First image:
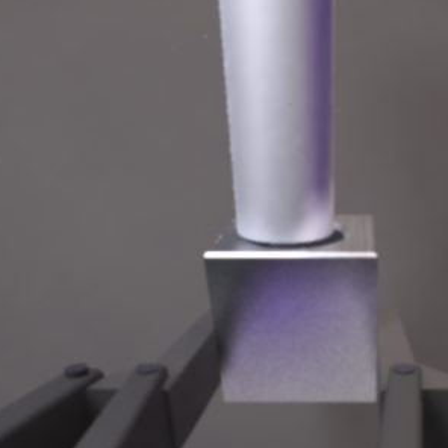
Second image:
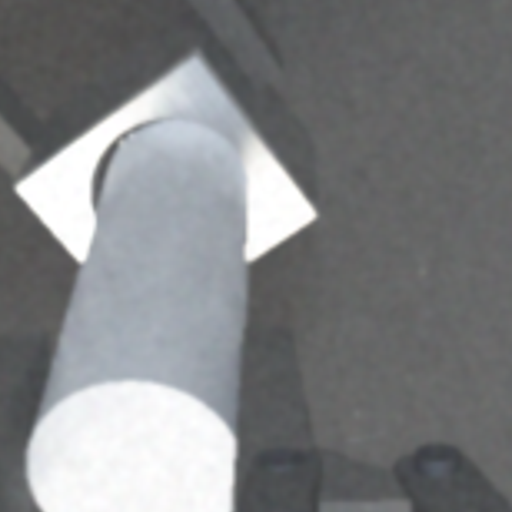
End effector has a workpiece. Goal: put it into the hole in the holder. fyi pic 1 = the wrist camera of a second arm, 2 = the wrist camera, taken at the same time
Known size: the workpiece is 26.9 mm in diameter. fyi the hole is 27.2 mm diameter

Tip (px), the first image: x=286, y=230
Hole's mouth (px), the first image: x=296, y=232
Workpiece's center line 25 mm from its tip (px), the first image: x=282, y=136
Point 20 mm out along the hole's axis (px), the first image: x=292, y=158
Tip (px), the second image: x=178, y=189
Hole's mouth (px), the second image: x=168, y=197
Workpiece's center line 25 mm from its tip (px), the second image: x=169, y=248
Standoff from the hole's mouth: 1 mm
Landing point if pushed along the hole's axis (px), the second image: x=178, y=188
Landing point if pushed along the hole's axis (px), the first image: x=286, y=232

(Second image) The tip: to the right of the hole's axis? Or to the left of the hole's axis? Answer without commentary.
Right

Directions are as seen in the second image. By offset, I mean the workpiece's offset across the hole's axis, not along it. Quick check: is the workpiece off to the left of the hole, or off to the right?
It's off to the right.

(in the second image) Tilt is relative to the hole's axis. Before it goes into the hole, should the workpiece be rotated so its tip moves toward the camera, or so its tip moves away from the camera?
It should be rotated so its tip moves away from the camera.

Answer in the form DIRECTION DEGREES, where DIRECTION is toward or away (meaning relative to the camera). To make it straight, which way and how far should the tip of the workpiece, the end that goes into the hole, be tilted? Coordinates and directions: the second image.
away 2

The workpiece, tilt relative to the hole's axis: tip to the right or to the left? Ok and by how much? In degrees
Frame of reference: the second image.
1 degree left

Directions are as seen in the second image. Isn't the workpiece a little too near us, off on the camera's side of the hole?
Yes

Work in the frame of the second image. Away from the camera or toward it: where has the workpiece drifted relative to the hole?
Toward it
